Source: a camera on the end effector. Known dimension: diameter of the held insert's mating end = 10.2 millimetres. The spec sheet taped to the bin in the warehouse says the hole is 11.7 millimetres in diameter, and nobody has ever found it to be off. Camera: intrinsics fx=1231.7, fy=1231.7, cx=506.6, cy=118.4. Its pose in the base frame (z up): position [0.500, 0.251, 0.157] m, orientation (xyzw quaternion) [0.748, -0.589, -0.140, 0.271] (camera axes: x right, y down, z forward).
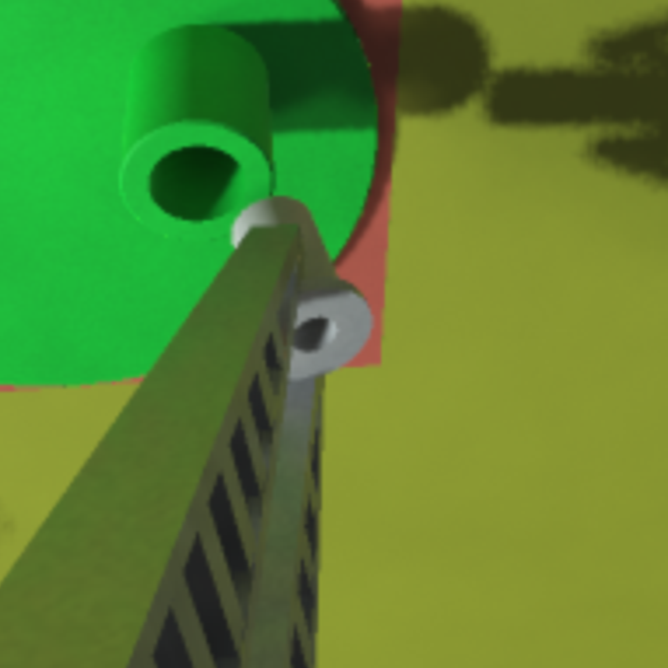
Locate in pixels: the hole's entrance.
(197, 184)

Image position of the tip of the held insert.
(272, 228)

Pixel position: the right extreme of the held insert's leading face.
(312, 222)

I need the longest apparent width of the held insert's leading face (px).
83

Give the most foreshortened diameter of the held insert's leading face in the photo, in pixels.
61

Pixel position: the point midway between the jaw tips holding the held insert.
(289, 294)

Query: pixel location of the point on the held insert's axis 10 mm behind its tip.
(292, 280)

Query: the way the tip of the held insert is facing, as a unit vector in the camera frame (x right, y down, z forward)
[-0.38, -0.55, 0.74]

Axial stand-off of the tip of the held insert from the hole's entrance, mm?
2.3 mm

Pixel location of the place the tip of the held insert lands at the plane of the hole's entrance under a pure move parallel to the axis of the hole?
(271, 217)

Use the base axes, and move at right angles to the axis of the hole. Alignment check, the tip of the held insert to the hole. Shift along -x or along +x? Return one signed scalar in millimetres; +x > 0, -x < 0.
+4.1

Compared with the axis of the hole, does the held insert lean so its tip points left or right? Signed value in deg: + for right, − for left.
-12

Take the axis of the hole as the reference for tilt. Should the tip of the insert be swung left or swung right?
It should be swung right.

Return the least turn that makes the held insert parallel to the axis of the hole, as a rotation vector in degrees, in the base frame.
[-11, -2, 0]

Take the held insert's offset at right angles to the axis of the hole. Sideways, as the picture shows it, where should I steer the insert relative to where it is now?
Further left

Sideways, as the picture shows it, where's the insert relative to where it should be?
Too far right

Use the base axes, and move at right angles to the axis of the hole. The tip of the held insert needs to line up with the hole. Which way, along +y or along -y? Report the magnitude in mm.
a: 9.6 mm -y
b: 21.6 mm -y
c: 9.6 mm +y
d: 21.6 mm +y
c

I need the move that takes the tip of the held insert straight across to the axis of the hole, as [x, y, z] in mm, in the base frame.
[4.1, 9.6, 0.7]

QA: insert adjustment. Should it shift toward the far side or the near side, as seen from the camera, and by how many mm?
Near side, 5.7 mm

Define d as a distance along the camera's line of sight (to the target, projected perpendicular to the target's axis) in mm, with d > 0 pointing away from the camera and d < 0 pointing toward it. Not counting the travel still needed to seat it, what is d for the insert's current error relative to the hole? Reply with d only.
5.7

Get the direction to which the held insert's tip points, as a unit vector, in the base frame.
[-0.05, 0.28, -0.96]
